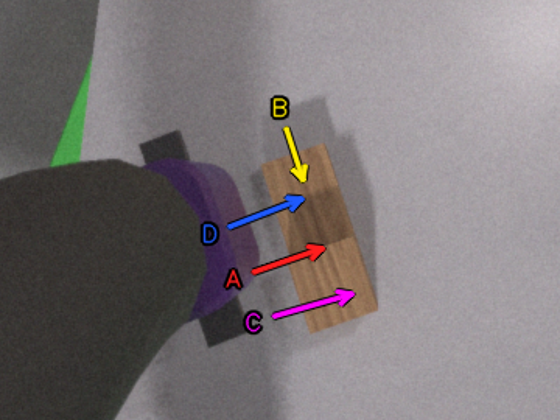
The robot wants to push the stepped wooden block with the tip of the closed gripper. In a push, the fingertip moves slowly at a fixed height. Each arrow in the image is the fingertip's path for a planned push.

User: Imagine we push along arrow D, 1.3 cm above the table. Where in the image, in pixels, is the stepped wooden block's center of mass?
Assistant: (323, 248)

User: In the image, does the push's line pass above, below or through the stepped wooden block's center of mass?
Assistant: Above it

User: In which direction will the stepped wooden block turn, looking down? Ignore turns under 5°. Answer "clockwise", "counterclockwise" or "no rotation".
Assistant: clockwise
